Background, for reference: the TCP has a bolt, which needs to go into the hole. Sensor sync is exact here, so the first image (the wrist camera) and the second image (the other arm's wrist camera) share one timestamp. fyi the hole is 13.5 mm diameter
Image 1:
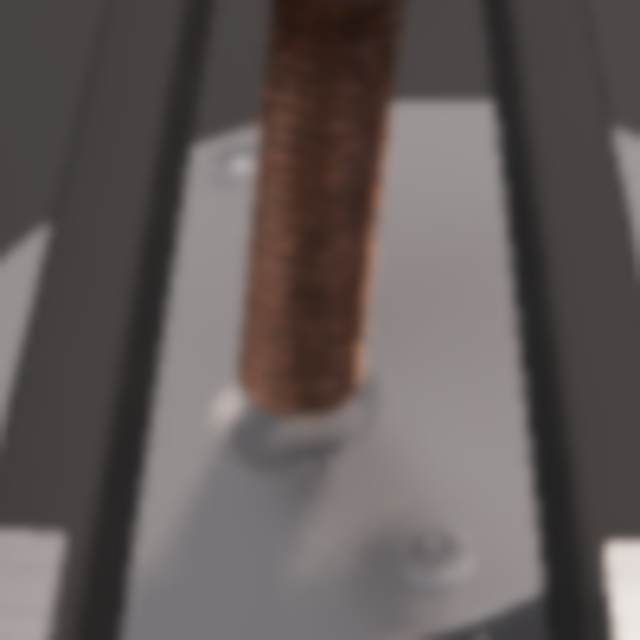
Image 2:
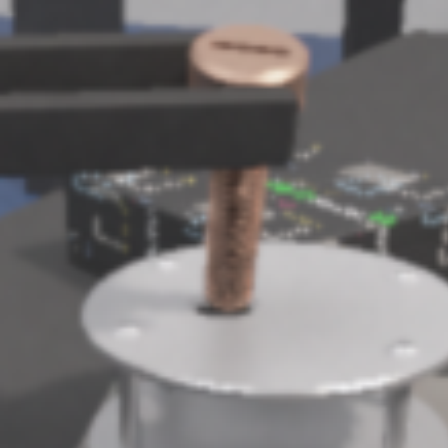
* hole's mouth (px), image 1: (294, 411)
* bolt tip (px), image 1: (297, 383)
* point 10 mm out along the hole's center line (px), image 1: (272, 332)
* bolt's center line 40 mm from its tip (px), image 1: (335, 22)
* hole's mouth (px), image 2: (223, 303)
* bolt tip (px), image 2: (227, 293)
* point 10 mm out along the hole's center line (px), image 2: (223, 262)
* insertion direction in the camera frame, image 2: [0.03, 0.88, 0.48]
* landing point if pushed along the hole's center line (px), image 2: (227, 304)
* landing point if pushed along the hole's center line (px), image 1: (303, 404)
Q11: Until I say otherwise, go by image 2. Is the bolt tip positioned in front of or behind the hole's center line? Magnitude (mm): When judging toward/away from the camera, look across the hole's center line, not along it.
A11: in front, 0.7 mm
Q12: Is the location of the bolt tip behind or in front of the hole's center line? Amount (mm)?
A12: in front, 0.7 mm
